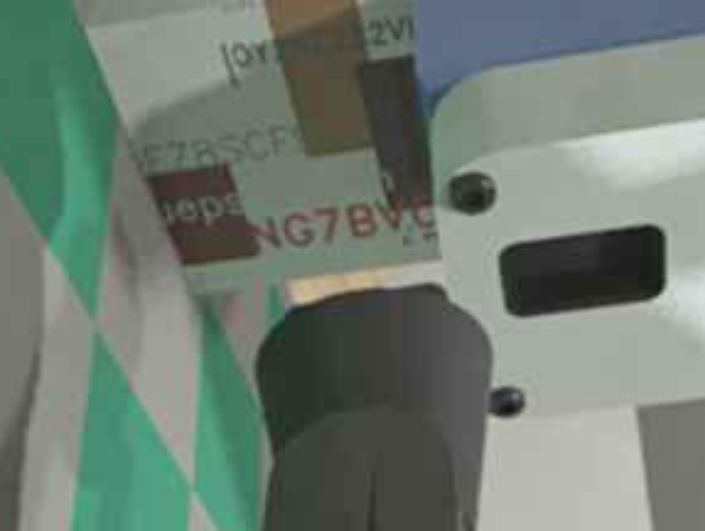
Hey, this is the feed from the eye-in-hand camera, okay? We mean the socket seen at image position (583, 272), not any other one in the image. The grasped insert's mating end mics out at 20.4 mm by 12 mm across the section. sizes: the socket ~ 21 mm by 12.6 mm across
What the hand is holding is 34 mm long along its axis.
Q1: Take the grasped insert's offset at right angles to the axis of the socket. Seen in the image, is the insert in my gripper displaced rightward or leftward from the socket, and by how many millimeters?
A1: Leftward, 28.2 mm
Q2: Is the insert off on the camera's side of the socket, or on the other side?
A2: the camera's side
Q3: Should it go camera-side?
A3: No.
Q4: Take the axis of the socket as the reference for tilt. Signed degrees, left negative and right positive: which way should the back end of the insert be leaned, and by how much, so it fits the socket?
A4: -2.2°
